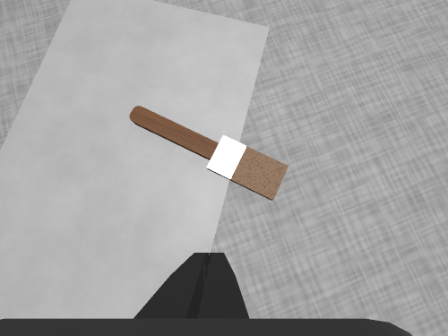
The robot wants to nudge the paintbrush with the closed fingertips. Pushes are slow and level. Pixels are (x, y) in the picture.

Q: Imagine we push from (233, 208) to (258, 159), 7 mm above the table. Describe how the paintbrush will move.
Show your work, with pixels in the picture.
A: In the picture, it goes mostly up.
The center of mass is at (215, 152).
The push's line passes right of the center of mass.
Pushing up, right of the center of mass, turns it counterclockwise.
Answer: It slides, and turns counterclockwise by about 25° (seen from above).
